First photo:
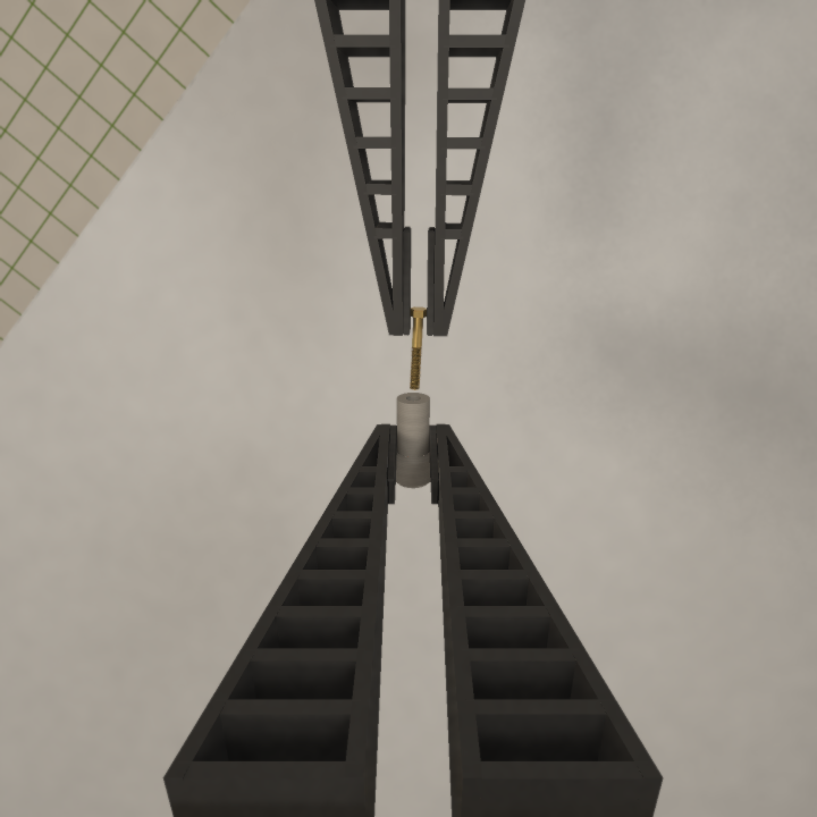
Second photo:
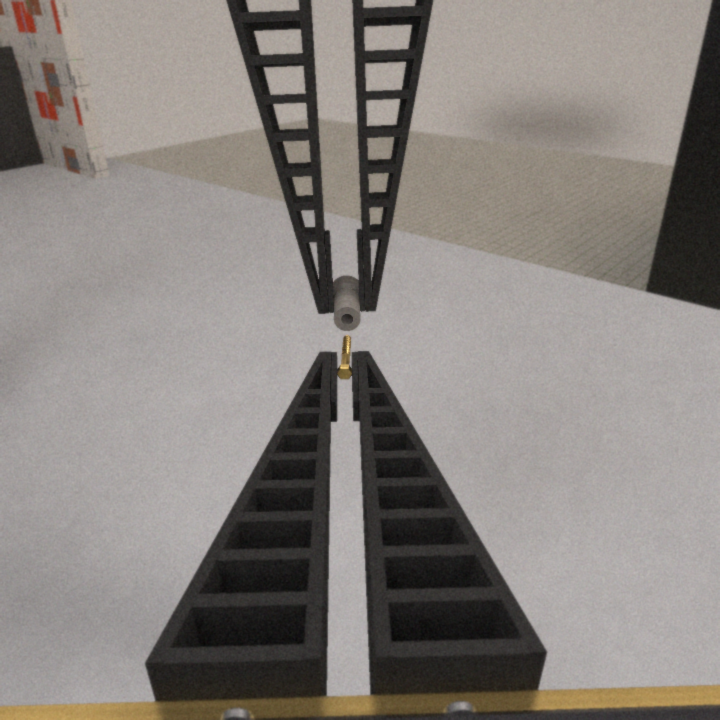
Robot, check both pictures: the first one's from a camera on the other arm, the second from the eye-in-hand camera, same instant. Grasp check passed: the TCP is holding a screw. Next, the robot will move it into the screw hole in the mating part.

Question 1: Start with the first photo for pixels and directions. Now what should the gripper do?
Swing the screw's rear end 3° left, pivoting on its leading end. Shift the screw 8 mm closer to the camera. Then push it straight in.
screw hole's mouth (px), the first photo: (413, 398)
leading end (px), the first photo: (414, 388)
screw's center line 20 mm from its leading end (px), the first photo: (418, 321)
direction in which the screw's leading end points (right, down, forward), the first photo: [-0.05, 0.93, 0.36]
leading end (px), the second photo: (347, 338)
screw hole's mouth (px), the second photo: (347, 319)
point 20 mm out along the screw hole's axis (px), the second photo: (347, 347)
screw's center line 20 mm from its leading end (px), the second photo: (344, 367)
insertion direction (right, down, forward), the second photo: [-0.03, -0.50, 0.86]
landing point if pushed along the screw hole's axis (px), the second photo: (347, 338)
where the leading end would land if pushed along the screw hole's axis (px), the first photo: (414, 389)
